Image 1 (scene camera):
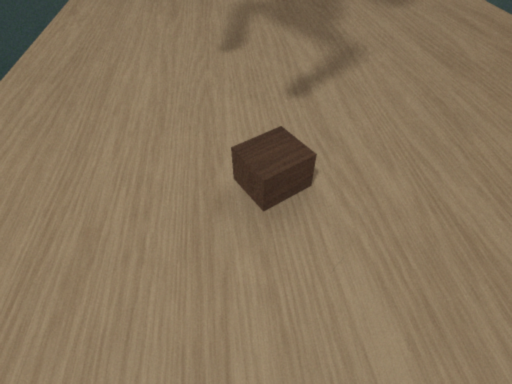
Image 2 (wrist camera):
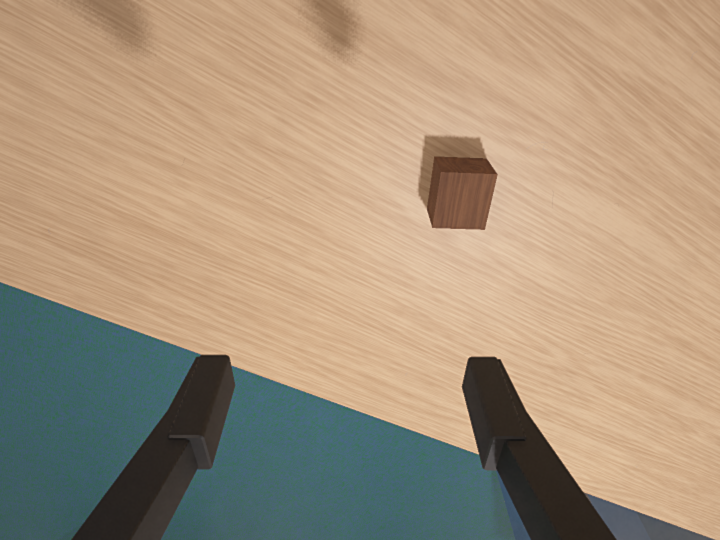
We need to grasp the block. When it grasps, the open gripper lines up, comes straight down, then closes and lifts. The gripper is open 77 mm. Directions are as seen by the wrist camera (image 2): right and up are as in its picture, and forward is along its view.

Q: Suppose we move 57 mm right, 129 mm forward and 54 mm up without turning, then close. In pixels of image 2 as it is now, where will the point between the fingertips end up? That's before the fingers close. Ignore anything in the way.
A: (445, 238)

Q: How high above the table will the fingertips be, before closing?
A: 11 mm

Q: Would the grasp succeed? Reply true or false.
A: false
